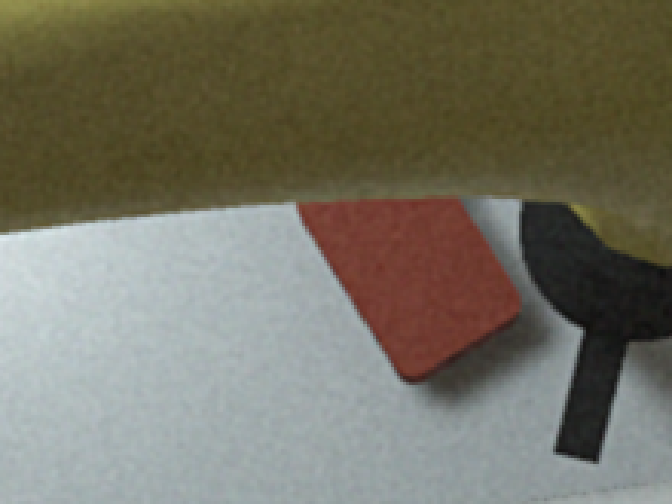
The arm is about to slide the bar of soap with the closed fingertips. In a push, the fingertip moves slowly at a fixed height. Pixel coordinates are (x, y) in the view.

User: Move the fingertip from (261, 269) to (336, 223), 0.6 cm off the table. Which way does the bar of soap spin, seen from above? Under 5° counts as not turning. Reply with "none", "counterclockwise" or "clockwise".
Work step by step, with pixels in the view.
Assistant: In the view, it goes mostly right.
The center of mass is at (409, 258).
The push's line passes above the center of mass.
Pushing right, above the center of mass, turns it clockwise.
Answer: clockwise
